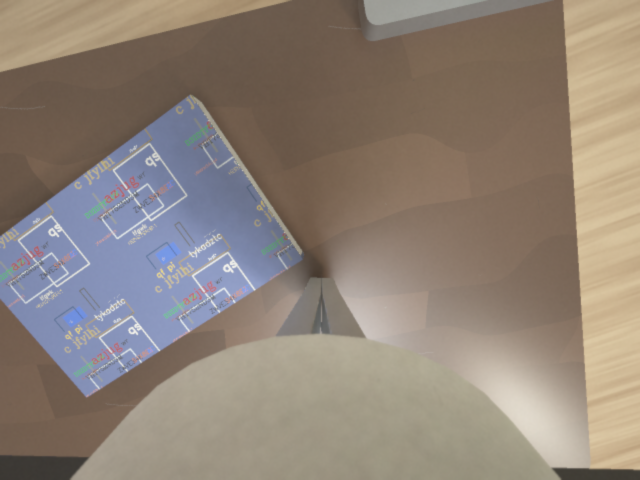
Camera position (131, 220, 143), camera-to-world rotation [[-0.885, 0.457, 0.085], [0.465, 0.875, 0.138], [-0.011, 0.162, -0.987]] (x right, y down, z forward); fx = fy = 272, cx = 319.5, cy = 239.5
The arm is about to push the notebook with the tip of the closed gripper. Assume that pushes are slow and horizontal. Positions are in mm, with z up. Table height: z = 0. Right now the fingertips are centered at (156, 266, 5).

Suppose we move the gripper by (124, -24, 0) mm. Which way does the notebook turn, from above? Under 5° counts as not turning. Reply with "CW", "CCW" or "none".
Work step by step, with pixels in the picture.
The push goes from (321, 295) to (104, 356).
In the picture, it goes mostly left.
The center of mass is at (141, 257).
The push's line passes below the center of mass.
Pushing left, below the center of mass, turns it clockwise.
Answer: CW
